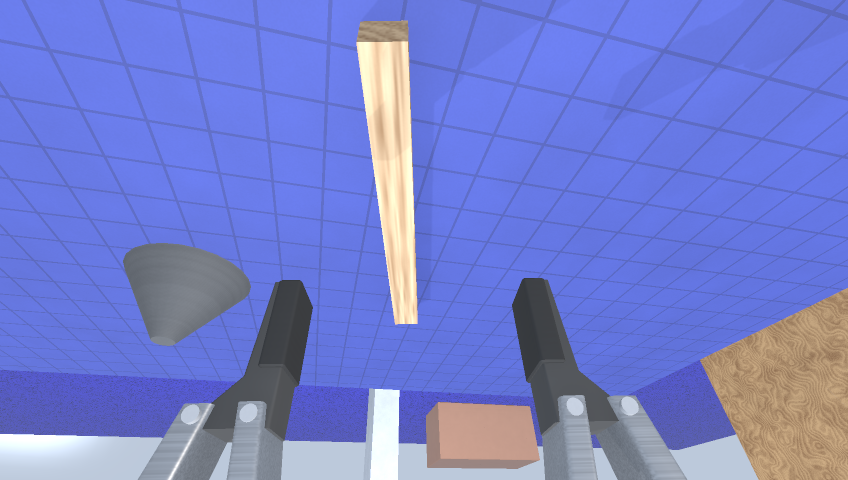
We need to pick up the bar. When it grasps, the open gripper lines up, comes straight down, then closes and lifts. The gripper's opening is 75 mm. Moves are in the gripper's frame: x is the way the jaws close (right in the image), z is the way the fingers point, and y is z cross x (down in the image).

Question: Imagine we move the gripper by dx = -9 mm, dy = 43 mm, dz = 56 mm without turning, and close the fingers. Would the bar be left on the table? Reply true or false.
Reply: false

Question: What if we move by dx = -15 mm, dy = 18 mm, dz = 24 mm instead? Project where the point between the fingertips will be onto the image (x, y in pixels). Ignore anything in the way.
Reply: (379, 266)

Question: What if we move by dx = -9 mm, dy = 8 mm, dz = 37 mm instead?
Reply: (392, 230)
